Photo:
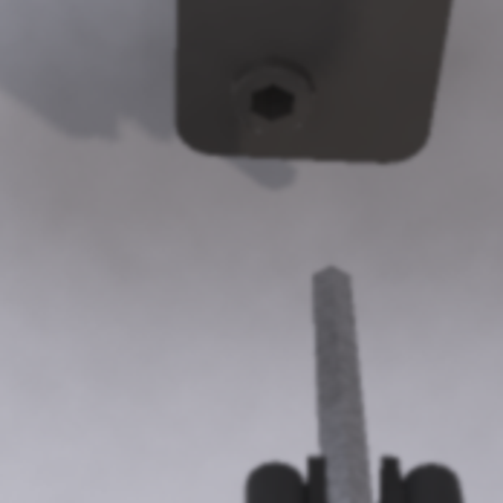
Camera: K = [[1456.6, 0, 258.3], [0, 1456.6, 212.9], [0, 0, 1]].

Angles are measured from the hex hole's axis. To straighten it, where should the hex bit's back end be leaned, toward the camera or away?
It should be leaned away from the camera.

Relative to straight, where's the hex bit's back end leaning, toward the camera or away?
It's leaning toward the camera.

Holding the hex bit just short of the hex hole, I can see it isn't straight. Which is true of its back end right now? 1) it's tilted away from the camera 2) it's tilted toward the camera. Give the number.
2

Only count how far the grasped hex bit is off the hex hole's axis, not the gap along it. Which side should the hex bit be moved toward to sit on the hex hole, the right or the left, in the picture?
left

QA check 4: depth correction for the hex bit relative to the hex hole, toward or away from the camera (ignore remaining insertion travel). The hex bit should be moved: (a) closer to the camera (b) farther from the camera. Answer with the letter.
a

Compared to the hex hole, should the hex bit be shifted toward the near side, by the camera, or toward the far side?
Toward the near side, 22.5 mm.
